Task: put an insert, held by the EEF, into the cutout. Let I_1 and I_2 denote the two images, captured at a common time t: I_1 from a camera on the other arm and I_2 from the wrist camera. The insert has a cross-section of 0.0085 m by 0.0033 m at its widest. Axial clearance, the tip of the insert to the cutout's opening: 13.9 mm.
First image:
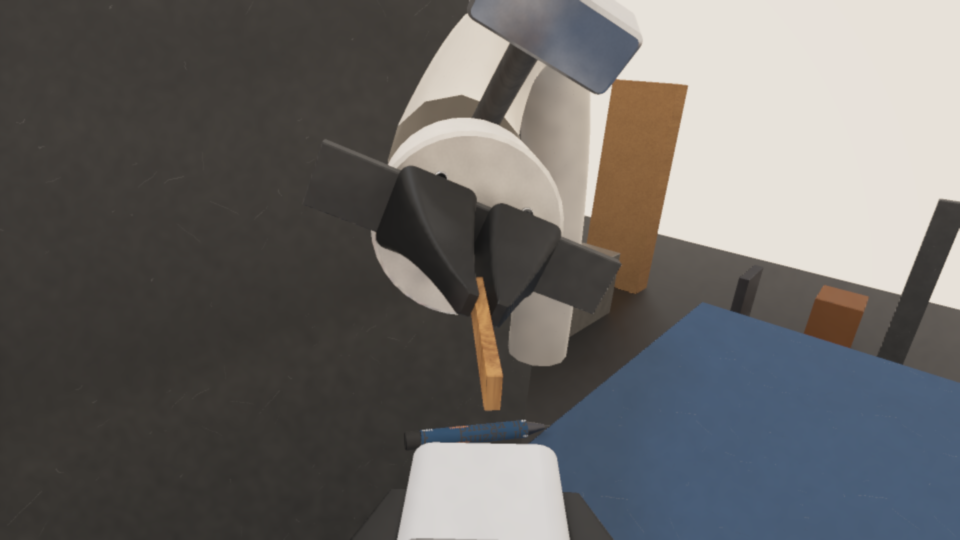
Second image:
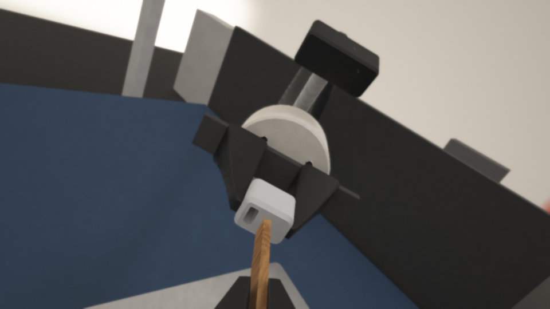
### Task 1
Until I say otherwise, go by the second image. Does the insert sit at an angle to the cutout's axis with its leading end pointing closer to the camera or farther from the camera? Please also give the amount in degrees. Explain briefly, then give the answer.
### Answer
If it were straight, the insert would be seen about 35° from end-on
It's seen about 37° from end-on
Its tail end leans 37 - 35 = 2° farther from the camera, so its leading end points closer to the camera
Answer: 2° closer
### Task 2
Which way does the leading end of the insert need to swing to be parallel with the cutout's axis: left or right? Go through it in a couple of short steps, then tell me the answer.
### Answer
Leading end at [263, 226]
30 mm back along its center line: [258, 285]
If it were straight, that would be at [249, 281]
The difference has a component of 9.4 px right
At about 3.15 px/mm, that's 9.4 / 3.15 = 3.0 mm
Its tail end leans asin(3.0 / 30) = 6° that way, so its leading end points left
Answer: right
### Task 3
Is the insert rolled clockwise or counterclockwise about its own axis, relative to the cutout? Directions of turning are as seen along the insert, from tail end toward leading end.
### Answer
counterclockwise
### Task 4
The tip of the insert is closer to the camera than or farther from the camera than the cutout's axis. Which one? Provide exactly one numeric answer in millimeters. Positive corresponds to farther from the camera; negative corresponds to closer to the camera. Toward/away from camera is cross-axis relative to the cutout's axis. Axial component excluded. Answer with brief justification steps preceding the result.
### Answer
The second image: leading end at [263, 226], cutout at [250, 216]
The first image: leading end at [493, 393], cutout at [521, 474]
Let g be the gap along the axis, d the offset away from the second image's camera, and s the offset to the right in the second image
s ≈ 6.8 mm
In the second image it looks 2.4 mm out along the axis: 0.56 g + 0.83 d - 0.04 s = 2.4
In the first image it looks 15.5 mm out along the axis: 0.7 g - 0.68 d + 0.22 s = 15.5
Solving: g = 14.0 mm, d = -6.2 mm
Answer: -6.2
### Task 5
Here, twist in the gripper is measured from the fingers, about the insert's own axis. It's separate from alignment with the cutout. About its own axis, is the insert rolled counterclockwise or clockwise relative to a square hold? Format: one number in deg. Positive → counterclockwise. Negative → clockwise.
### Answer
-21
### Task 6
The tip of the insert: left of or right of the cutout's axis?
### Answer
right
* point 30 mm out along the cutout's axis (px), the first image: [514, 379]
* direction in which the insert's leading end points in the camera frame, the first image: [0.08, 0.39, -0.92]
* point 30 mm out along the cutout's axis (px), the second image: [235, 260]
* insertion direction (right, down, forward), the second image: [0.11, -0.35, 0.93]
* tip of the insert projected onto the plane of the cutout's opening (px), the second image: [267, 209]
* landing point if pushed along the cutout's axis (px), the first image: [493, 440]
